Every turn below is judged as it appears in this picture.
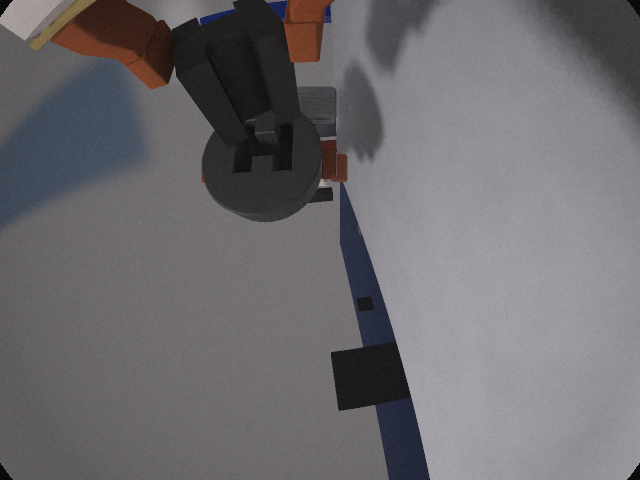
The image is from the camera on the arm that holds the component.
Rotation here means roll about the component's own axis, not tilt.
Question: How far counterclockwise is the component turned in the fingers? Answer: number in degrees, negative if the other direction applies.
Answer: 24.2
